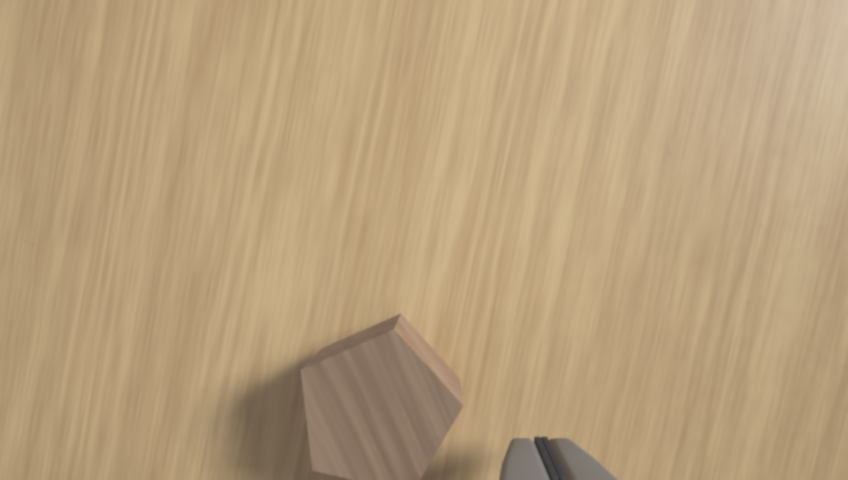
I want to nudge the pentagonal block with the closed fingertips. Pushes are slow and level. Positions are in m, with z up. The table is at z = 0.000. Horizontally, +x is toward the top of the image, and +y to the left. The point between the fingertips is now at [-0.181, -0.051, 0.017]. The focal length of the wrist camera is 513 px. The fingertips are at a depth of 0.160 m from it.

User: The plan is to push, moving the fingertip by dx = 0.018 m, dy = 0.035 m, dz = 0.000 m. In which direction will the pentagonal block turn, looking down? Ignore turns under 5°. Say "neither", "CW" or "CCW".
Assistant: CCW

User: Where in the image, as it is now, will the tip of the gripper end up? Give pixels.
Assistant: [428, 389]

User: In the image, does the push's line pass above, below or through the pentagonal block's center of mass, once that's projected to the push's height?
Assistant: Above it
